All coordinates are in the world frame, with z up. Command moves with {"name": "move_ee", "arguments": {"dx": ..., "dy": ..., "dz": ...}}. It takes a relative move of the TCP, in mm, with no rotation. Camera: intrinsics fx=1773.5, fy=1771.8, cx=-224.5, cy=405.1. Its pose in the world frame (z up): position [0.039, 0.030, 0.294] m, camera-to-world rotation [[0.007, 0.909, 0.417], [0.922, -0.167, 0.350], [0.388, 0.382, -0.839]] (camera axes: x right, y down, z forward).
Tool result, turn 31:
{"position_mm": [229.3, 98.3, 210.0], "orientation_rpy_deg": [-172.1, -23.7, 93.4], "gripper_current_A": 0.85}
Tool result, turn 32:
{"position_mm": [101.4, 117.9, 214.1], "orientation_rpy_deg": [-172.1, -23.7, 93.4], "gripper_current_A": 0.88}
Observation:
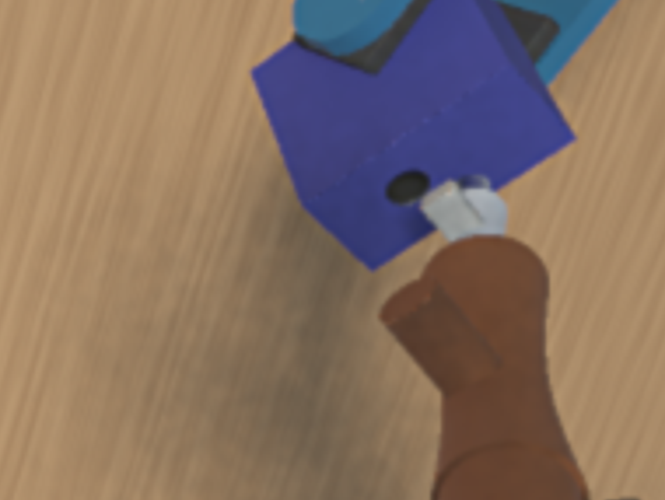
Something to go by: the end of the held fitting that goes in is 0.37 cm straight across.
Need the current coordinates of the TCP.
[101.4, 117.9, 214.1]
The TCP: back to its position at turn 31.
{"name": "move_ee", "arguments": {"dx": 127.9, "dy": -19.6, "dz": -4.1}}
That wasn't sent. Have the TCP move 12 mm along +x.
{"name": "move_ee", "arguments": {"dx": 12.0, "dy": 0.0, "dz": 0.0}}
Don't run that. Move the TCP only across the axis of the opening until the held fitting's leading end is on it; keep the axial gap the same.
{"name": "move_ee", "arguments": {"dx": 0.8, "dy": -5.2, "dz": -2.3}}
